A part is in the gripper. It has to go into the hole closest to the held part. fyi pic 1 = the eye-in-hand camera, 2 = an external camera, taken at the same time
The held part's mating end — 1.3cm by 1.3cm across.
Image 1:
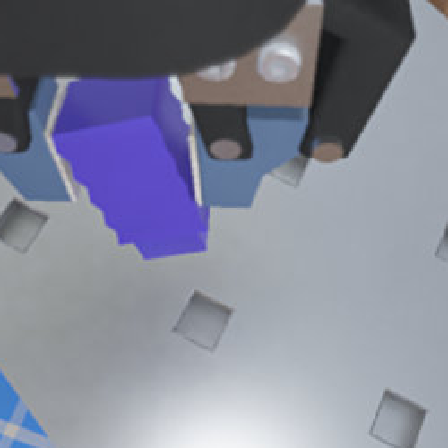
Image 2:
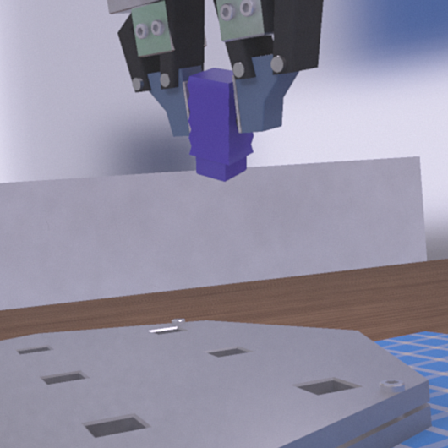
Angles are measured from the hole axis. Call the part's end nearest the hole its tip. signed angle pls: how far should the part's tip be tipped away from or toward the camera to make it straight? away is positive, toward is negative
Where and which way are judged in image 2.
-27°
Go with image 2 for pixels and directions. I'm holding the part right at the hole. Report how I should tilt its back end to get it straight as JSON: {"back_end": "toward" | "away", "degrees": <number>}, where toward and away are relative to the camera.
{"back_end": "away", "degrees": 27}
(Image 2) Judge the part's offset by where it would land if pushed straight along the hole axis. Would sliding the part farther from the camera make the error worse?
No
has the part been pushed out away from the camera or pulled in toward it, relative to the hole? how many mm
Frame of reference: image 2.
pulled in toward the camera, 8 mm
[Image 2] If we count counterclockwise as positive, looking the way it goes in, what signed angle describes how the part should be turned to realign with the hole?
-27°
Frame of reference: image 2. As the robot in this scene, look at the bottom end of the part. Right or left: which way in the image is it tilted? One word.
left
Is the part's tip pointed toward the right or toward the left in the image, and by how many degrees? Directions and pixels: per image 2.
Toward the left, 4°
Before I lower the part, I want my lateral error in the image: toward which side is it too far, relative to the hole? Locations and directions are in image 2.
The right.
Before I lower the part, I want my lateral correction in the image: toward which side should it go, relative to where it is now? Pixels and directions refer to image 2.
The left.
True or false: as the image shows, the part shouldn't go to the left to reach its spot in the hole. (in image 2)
False
